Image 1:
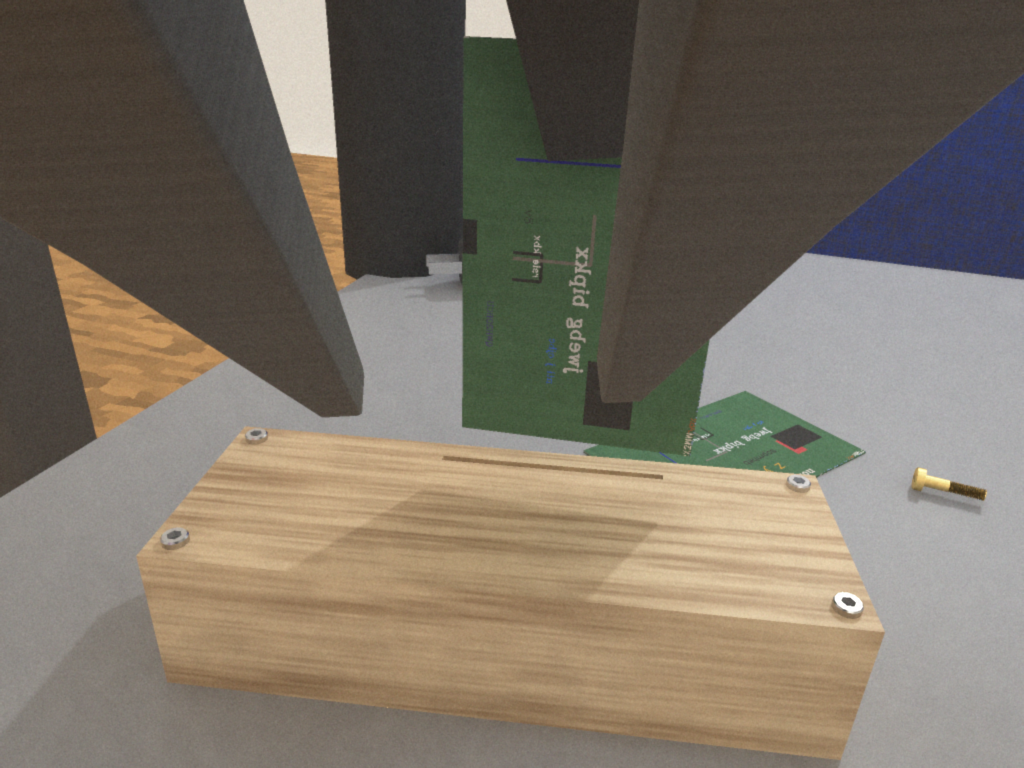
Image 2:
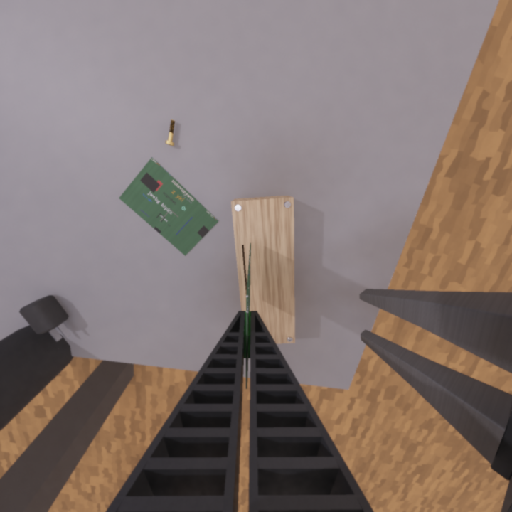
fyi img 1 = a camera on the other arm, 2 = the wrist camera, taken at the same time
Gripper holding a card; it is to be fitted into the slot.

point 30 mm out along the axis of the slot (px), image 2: (243, 288)
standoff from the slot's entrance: 11.4 mm
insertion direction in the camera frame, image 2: [-0.01, -0.29, 0.96]
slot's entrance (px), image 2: (245, 273)
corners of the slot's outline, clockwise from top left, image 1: (445, 455), (661, 474), (661, 479), (443, 460)
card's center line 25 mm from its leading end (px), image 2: (249, 286)
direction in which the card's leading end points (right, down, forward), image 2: [-0.01, -0.29, 0.96]
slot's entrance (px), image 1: (551, 467)
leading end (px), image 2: (250, 272)
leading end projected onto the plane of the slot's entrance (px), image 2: (250, 267)
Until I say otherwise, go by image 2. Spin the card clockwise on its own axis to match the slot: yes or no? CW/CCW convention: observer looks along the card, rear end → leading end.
no
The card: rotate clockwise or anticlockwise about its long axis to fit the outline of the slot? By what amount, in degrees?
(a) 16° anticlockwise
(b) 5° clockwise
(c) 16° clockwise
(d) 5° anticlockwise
d
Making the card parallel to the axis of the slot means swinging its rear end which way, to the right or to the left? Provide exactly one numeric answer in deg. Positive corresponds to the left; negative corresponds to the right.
0
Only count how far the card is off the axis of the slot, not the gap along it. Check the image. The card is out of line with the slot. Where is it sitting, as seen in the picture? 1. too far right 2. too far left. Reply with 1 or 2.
1
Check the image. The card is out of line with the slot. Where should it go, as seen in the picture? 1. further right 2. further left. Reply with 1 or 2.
2
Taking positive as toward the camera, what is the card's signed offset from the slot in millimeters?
+5.6 mm
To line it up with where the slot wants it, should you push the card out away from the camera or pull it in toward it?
Push out
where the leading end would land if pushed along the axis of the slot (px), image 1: (570, 481)
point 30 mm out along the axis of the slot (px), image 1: (558, 358)
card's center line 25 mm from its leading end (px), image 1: (581, 344)
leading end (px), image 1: (573, 440)
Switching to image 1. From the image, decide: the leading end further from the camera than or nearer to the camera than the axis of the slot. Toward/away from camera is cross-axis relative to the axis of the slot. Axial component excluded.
nearer
